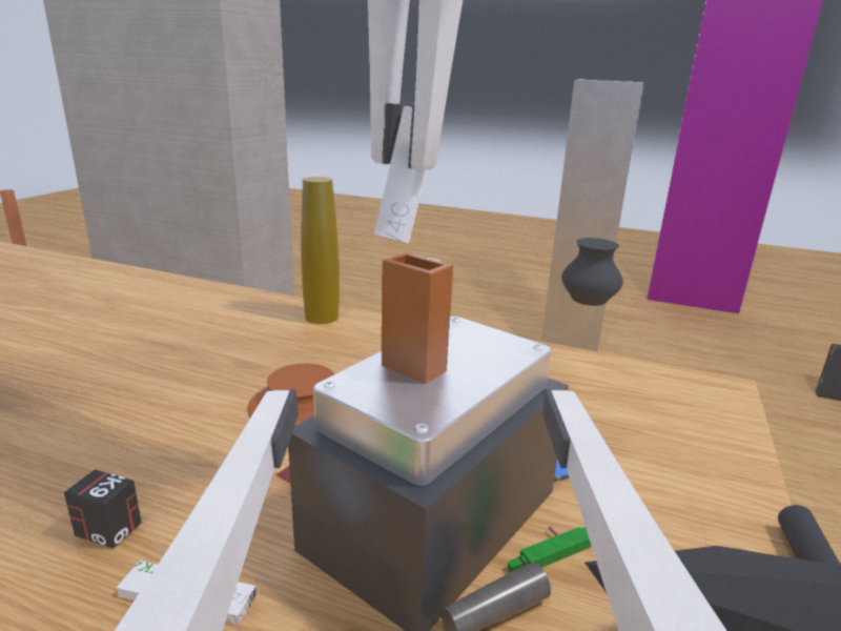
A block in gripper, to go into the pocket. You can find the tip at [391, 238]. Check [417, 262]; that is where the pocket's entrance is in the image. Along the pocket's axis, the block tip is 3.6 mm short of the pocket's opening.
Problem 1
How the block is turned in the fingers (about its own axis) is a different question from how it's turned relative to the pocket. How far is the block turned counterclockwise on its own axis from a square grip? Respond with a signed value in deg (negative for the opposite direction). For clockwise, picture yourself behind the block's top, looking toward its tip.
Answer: +31.1

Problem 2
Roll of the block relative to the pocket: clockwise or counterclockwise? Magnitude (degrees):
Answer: 31.1° counterclockwise

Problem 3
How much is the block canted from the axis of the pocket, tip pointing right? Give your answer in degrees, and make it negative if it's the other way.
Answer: -12.2

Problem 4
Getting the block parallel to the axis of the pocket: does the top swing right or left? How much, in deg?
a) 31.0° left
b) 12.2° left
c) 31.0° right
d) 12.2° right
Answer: b

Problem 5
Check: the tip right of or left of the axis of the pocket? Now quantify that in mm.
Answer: 10.6 mm left

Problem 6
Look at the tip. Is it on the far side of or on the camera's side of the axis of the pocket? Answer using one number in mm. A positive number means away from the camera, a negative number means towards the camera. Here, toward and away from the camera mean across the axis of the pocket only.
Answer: +19.1

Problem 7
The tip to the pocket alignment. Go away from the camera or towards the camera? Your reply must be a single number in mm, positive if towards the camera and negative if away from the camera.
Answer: +19.1

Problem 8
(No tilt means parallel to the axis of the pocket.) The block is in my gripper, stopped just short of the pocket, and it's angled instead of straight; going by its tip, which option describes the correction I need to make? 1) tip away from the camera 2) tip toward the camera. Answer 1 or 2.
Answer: 1

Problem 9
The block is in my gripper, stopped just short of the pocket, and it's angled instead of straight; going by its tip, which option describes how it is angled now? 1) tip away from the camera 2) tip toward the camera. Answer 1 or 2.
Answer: 2

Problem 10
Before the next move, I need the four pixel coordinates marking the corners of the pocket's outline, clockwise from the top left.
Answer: [391, 259], [406, 254], [444, 264], [429, 270]

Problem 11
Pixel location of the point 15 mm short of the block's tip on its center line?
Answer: [400, 202]

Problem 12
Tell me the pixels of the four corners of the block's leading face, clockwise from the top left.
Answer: [373, 234], [375, 234], [408, 243], [407, 242]

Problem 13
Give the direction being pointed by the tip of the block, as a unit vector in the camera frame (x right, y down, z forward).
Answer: [-0.24, 0.96, 0.12]

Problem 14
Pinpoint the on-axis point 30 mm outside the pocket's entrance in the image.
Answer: [420, 183]

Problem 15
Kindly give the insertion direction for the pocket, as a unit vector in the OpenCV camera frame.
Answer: [-0.04, 0.92, 0.39]

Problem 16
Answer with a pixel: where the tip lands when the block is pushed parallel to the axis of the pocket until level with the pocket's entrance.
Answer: [391, 247]
